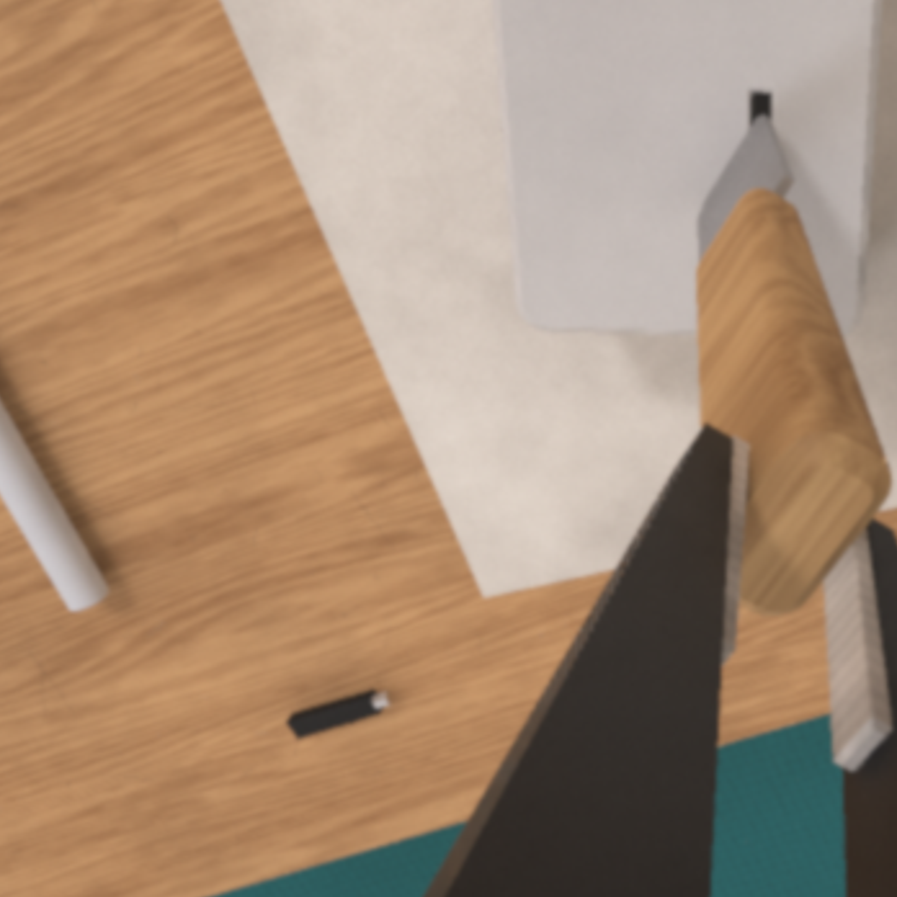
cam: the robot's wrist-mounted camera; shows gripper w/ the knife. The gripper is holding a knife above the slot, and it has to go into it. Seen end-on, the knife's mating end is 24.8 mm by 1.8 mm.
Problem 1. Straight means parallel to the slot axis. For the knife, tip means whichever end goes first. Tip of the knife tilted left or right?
Left
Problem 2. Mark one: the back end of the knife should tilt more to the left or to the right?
left
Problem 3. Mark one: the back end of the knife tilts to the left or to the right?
right
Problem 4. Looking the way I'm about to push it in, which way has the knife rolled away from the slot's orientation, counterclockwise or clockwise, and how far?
Clockwise, 31.6°.
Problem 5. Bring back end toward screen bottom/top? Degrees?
Toward screen top, 2.5°
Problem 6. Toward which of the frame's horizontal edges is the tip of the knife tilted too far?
Toward the top edge
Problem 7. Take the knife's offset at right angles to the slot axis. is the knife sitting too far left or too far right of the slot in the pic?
too far left
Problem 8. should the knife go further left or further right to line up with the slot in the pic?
further right
